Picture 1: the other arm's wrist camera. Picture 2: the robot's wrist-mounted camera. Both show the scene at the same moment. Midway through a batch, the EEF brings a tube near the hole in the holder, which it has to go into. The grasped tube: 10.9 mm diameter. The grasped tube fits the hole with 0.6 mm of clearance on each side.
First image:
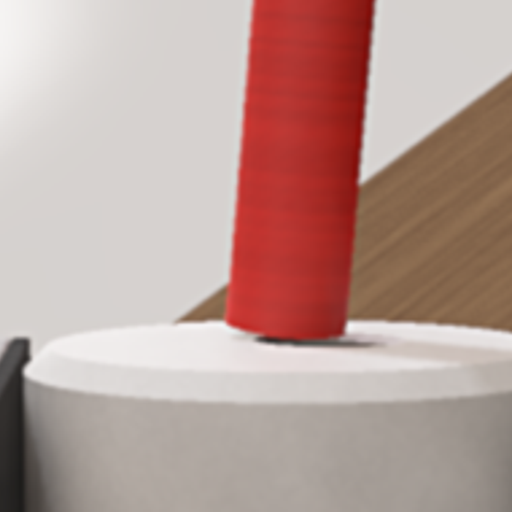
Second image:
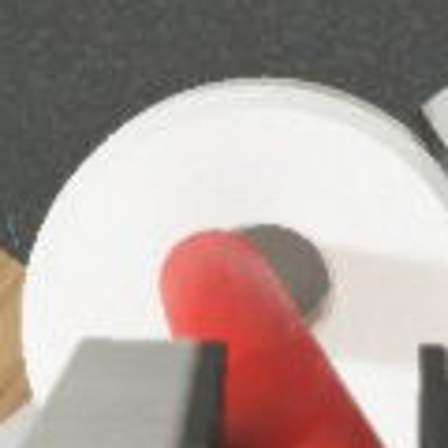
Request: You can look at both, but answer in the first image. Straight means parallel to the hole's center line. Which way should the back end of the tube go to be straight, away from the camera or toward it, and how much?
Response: Away from the camera, 4 degrees.

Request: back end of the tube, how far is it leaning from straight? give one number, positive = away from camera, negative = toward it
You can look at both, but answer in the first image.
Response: -4°

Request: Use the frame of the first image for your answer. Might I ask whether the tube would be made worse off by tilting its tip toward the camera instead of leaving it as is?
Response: No

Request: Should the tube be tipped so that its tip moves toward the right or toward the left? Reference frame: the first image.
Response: Its tip should move toward the right.

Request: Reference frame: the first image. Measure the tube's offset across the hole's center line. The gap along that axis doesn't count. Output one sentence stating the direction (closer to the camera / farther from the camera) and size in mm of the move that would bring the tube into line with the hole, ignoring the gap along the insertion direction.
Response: Move it 3 mm closer to the camera.

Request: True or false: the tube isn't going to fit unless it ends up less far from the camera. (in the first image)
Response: True

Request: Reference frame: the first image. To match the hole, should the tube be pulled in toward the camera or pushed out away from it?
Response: Pulled in

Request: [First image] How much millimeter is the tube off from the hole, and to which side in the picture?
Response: 4 mm to the left

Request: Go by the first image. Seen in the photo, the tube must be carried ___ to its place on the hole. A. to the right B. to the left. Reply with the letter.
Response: A
